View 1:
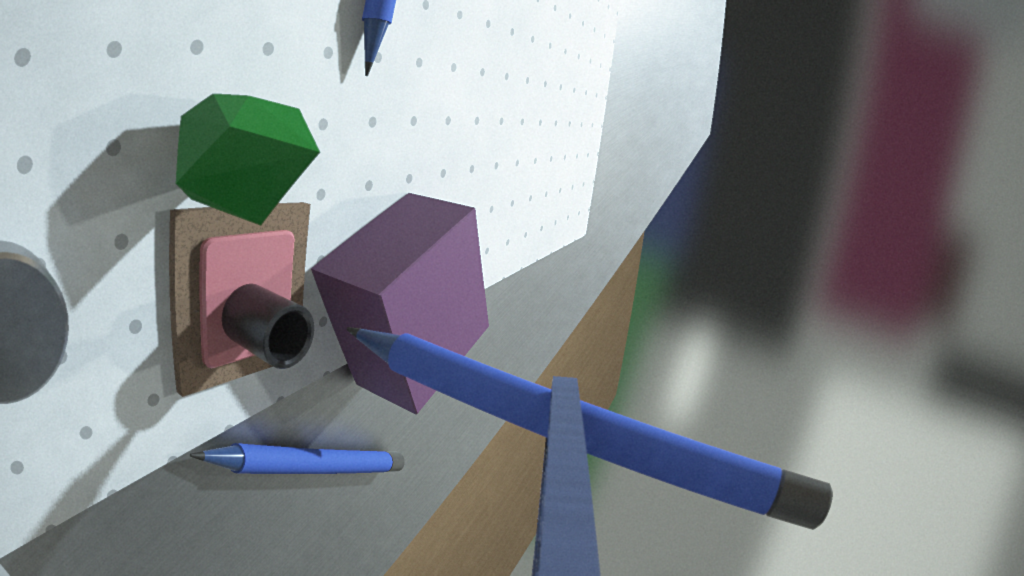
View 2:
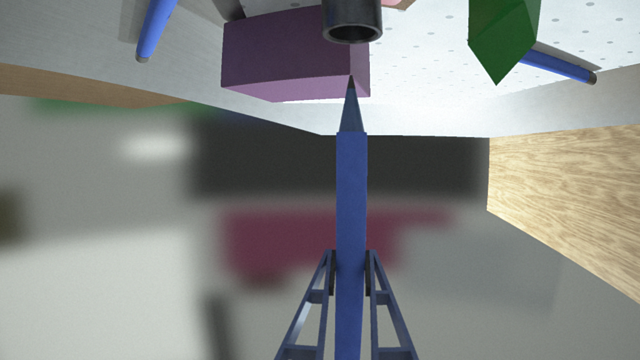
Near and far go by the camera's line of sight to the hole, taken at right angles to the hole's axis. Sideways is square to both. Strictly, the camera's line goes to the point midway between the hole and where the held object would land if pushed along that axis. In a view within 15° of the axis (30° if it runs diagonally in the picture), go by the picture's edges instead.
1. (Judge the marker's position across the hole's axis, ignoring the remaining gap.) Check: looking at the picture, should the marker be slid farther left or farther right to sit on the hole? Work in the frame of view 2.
Farther right

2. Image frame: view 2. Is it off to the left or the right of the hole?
left

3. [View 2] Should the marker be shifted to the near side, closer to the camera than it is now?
Yes

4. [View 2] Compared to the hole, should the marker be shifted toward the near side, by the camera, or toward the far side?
Toward the near side, 14.4 mm.
